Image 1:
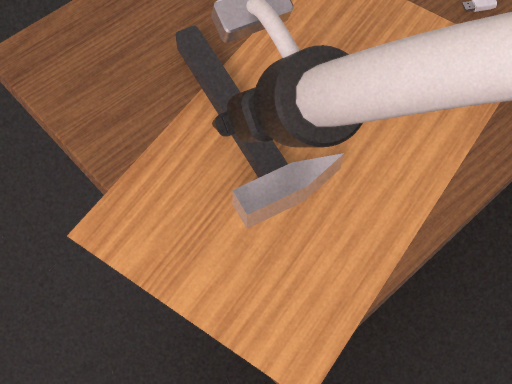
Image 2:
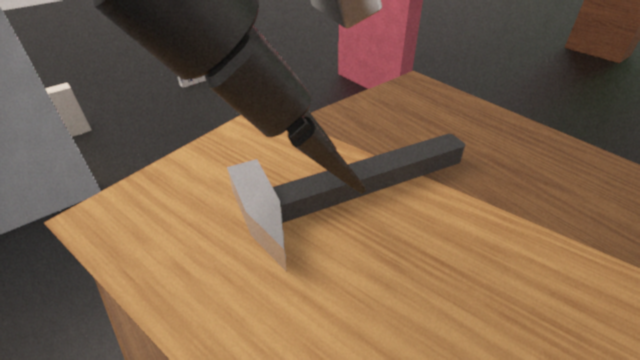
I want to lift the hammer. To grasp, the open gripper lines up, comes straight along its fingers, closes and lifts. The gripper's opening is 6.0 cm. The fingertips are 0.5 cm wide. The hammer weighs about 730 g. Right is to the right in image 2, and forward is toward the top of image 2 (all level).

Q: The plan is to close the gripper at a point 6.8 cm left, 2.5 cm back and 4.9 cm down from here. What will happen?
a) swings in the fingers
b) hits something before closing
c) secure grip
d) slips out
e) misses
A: b
